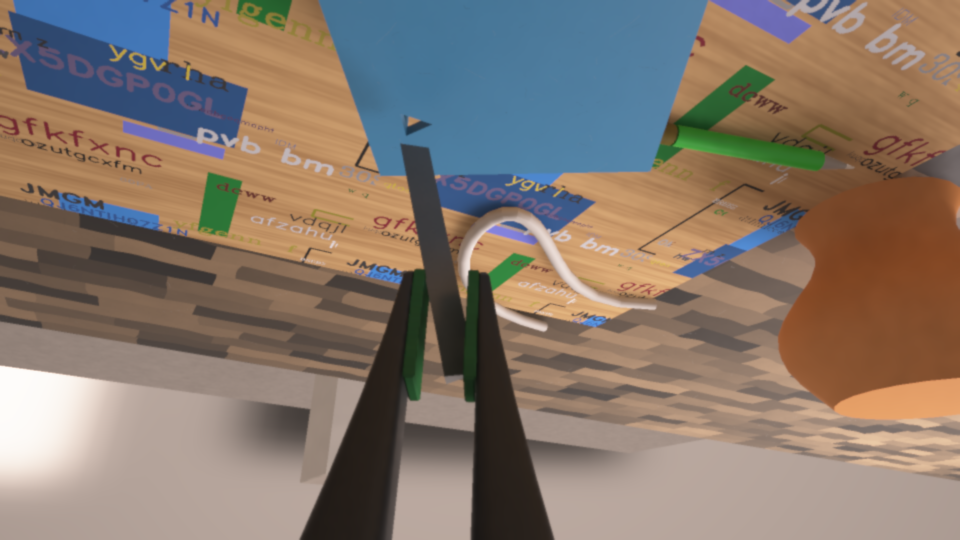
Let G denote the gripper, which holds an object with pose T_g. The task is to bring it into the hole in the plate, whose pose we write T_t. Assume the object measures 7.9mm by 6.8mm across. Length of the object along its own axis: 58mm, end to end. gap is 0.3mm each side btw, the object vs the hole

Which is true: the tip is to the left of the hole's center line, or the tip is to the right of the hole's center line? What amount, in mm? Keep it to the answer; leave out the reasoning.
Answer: 0.1 mm right

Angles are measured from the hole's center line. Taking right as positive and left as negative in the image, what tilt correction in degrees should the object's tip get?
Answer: 13°

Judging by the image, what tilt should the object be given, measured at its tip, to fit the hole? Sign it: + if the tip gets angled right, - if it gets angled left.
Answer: 13°

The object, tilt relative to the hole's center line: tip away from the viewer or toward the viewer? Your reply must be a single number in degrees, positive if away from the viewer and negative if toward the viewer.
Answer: -2

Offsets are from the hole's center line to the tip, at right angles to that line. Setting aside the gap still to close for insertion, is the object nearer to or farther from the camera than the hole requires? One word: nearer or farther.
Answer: nearer

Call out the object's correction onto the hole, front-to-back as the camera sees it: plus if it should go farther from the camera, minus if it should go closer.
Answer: +1.8 mm

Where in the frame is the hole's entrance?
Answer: [412, 124]

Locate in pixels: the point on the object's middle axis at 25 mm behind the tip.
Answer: [428, 239]

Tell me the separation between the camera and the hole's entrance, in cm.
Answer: 16.0 cm

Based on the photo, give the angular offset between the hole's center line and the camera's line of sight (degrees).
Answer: 51

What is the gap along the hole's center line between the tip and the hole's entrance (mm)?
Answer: 9.6

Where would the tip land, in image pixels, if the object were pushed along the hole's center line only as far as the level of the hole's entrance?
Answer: [413, 120]

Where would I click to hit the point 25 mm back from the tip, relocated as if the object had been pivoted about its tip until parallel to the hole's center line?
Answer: [403, 238]
